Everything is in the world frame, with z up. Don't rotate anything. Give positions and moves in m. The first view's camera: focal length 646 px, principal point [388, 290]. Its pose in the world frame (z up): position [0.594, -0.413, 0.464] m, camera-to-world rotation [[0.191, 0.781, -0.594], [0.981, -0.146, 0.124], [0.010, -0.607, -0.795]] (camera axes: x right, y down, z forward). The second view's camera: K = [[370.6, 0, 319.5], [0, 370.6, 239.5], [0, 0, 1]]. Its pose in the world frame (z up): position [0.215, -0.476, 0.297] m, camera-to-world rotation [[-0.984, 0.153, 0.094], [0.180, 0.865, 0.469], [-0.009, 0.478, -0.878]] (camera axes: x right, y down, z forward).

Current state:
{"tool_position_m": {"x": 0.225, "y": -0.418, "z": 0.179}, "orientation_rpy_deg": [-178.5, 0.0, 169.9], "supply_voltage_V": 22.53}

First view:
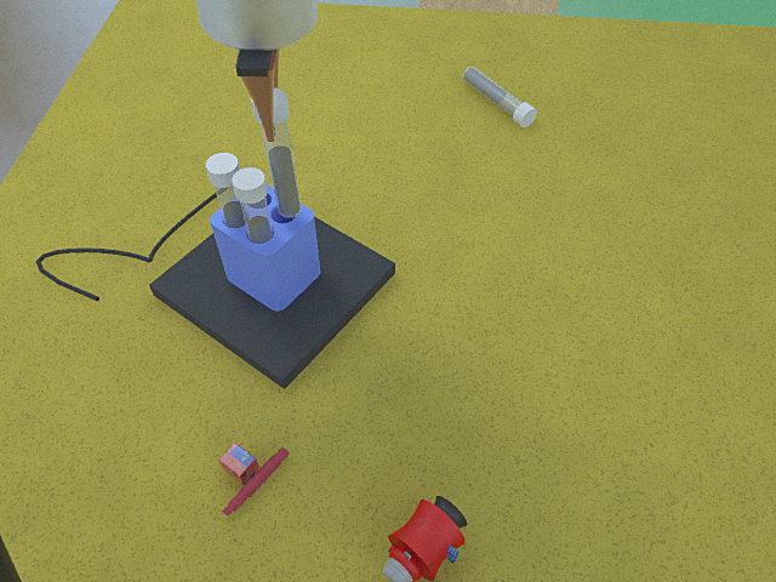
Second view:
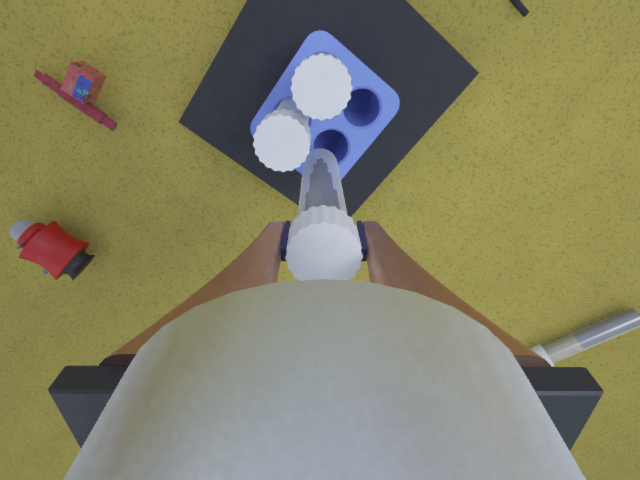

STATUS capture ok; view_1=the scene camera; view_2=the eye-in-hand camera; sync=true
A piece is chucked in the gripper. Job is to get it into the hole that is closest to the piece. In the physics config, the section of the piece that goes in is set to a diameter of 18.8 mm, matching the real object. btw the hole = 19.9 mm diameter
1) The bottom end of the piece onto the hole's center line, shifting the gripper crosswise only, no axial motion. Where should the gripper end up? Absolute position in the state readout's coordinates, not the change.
{"x": 0.218, "y": -0.424, "z": 0.179}
